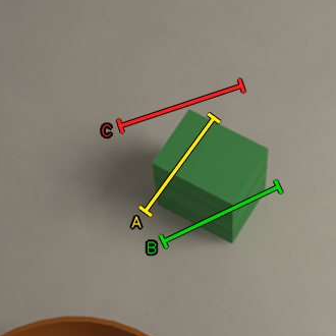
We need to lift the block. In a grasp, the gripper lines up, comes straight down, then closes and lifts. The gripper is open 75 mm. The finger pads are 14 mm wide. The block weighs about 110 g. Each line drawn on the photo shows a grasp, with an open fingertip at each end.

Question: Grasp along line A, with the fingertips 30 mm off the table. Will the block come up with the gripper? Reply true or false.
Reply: true
